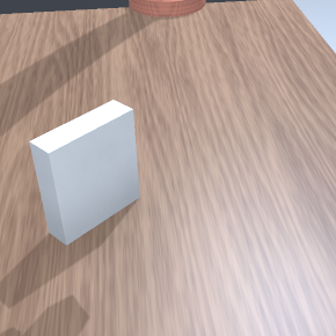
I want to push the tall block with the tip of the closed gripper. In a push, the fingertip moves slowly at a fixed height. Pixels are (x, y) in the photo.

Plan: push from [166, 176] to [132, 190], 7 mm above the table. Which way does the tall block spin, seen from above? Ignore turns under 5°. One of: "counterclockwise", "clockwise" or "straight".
straight
